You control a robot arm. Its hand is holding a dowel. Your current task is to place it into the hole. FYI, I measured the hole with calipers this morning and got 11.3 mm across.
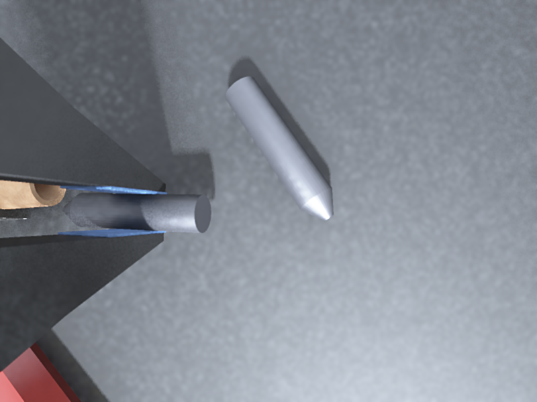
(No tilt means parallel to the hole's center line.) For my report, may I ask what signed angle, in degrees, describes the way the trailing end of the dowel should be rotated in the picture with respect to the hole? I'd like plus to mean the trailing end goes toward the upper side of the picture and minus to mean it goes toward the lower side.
+5°

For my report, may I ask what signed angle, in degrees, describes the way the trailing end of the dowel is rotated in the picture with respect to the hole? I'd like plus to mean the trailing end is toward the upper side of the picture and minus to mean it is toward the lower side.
-5°

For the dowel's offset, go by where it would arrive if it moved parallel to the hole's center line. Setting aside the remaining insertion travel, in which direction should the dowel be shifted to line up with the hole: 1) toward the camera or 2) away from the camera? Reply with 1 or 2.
2

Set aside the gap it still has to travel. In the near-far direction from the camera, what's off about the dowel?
It's too near the camera.

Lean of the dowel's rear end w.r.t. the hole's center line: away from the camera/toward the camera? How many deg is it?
Toward, 3 degrees

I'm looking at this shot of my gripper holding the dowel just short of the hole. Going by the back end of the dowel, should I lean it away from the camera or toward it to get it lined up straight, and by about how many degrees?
Away from the camera, 3°

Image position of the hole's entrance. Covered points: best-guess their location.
(48, 183)

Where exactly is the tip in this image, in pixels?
(66, 209)

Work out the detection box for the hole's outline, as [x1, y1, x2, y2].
[34, 166, 62, 201]

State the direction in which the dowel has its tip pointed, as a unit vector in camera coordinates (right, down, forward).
[-0.96, -0.02, 0.27]

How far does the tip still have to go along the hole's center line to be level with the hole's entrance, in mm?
7.4 mm

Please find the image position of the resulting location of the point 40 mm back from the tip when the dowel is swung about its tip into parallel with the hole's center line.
(182, 201)

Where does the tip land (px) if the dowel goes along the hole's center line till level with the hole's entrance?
(47, 210)
